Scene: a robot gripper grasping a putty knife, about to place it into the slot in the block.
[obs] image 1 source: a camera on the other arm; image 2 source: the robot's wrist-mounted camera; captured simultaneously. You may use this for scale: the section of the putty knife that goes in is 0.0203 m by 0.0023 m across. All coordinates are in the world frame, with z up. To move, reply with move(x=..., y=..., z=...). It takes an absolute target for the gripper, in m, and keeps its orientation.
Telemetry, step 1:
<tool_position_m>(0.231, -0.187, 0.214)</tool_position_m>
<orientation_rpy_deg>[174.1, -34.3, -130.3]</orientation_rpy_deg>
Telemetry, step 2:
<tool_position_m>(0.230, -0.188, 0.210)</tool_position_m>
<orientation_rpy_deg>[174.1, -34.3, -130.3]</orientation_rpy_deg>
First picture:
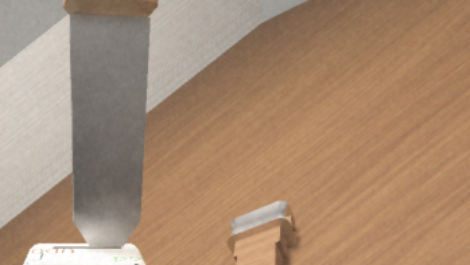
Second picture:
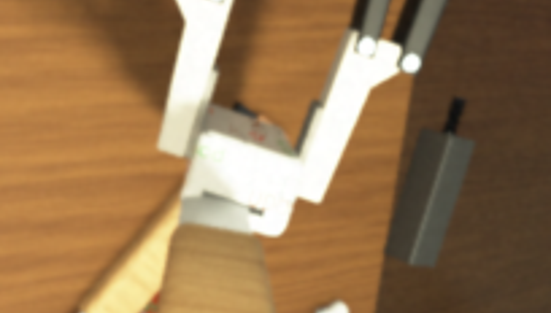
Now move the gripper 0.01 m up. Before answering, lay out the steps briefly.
Now at (0.230, -0.188, 0.210)
Move by (0.000, 0.000, 0.010)
x: 0.230 + 0.000 = 0.230
y: -0.188 + 0.000 = -0.188
z: 0.210 + 0.010 = 0.220
Answer: move(x=0.230, y=-0.188, z=0.220)
